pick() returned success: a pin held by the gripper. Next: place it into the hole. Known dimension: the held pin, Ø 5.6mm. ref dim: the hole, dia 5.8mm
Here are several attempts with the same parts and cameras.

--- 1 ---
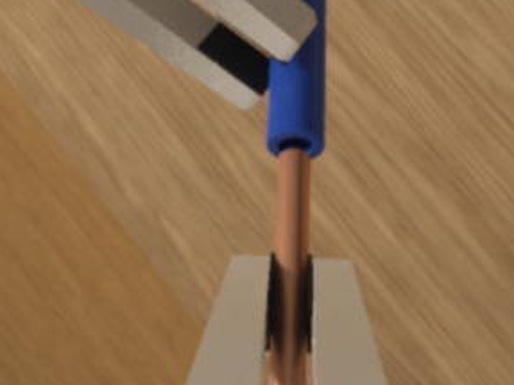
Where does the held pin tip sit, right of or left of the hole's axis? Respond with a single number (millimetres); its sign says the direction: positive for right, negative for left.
0.0
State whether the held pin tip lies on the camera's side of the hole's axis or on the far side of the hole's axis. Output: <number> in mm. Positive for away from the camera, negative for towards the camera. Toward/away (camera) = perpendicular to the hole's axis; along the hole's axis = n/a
1.2

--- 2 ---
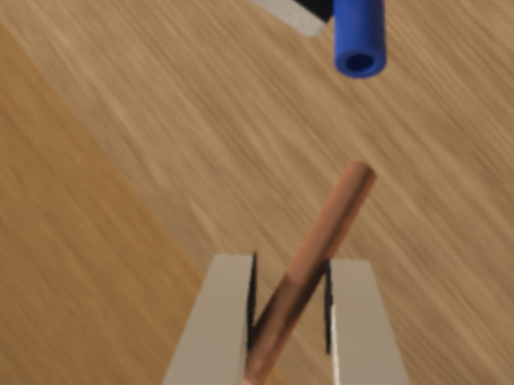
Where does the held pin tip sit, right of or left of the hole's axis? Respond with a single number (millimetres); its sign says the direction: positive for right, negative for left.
0.2
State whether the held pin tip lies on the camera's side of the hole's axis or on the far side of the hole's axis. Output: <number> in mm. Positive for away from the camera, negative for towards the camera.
-4.4

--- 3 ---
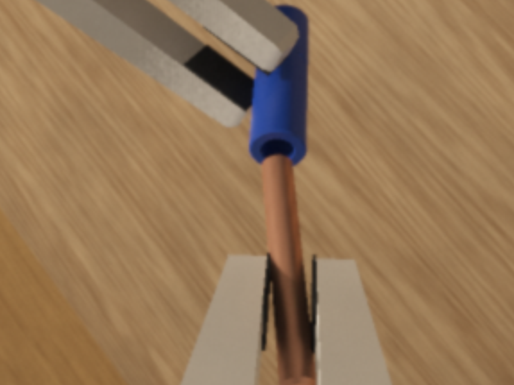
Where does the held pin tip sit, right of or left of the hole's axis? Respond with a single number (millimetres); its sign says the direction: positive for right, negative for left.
0.0
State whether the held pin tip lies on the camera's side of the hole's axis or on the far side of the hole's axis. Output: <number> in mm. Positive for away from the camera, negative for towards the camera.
1.2

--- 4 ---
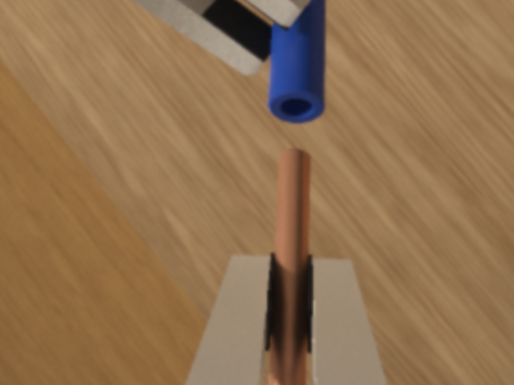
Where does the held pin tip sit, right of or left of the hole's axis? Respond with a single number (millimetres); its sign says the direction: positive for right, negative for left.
0.0
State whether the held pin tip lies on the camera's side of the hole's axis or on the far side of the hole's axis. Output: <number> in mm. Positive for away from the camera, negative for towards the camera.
0.0
